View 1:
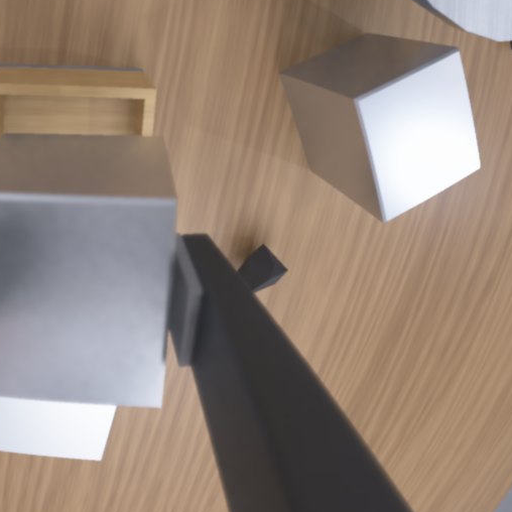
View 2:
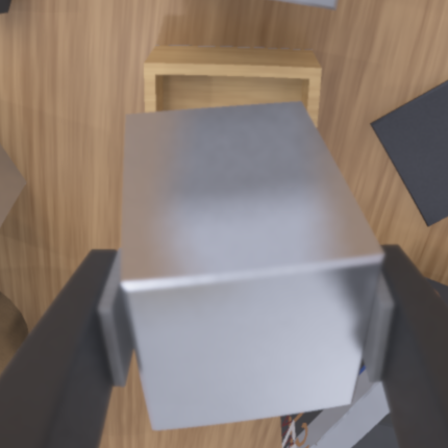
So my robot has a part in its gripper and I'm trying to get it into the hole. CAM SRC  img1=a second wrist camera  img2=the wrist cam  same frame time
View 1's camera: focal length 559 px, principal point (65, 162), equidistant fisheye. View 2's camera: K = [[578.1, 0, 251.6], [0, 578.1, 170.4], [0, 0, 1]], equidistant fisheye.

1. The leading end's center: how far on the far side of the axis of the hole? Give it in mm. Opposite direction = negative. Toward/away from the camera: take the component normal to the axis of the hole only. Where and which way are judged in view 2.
-1.6
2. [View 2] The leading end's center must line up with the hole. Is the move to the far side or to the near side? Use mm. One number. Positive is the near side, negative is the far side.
-1.6
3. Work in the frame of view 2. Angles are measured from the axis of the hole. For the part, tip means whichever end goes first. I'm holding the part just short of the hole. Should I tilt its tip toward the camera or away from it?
Away from the camera.
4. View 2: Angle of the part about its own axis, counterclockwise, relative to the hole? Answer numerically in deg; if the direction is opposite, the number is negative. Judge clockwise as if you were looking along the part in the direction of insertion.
+3
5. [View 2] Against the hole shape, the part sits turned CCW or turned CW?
CCW
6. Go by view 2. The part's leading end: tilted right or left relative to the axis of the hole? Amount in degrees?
9° left
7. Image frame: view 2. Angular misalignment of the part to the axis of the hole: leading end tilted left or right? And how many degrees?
9° left
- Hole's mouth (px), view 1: (69, 164)
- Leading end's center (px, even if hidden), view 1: (83, 209)
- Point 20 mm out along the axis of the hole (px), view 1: (72, 200)
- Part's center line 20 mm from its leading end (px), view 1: (71, 245)
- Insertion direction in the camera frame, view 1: [-0.02, -0.37, 0.93]
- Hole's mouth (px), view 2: (230, 147)
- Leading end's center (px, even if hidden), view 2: (216, 179)
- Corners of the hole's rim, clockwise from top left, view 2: (155, 74), (309, 78), (298, 214), (158, 211)
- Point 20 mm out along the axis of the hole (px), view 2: (228, 186)
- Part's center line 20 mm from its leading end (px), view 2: (230, 245)
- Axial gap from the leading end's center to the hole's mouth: 20.6 mm
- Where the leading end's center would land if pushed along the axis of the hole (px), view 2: (220, 140)
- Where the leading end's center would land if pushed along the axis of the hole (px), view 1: (78, 171)
